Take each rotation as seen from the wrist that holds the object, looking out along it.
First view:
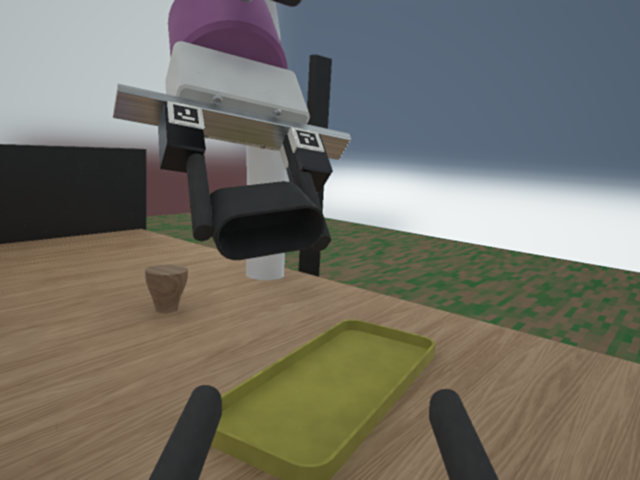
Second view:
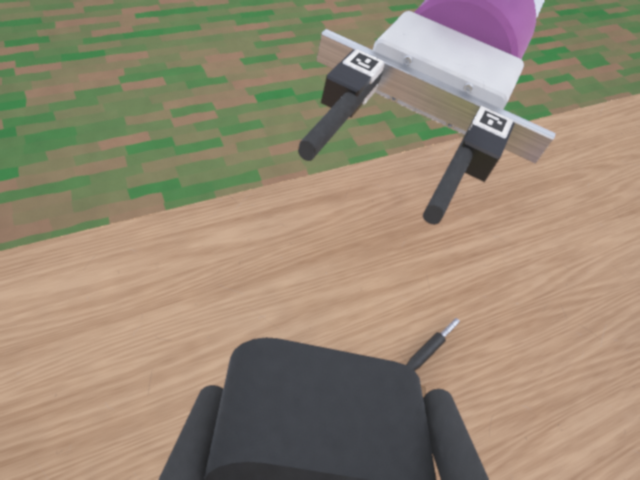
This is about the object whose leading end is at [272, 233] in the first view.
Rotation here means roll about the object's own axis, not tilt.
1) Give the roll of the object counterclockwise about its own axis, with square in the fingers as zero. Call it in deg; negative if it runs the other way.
-15.3
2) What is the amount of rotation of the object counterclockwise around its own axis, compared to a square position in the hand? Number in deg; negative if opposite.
-15.3
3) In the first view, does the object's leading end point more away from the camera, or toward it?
Toward
